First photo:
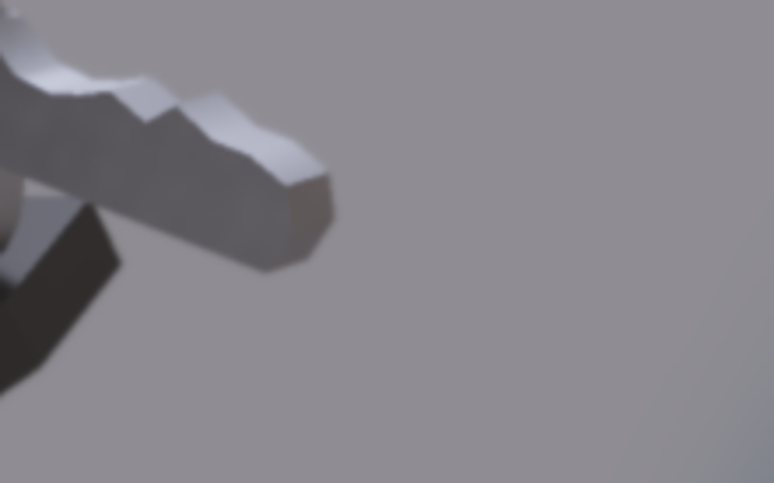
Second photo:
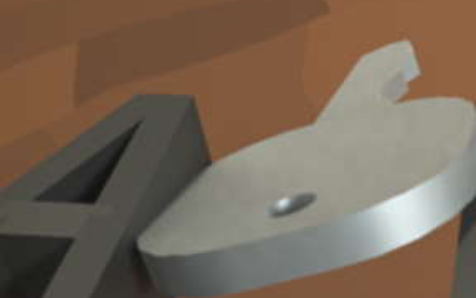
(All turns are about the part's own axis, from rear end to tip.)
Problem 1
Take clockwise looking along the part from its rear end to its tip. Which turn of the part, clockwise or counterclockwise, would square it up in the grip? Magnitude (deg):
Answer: Clockwise, 18°
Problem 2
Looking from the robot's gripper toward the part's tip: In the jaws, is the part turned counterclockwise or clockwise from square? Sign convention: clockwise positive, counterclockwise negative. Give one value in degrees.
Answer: -18
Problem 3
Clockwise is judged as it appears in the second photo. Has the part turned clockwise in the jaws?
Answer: No
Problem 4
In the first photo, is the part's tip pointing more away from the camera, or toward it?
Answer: Toward
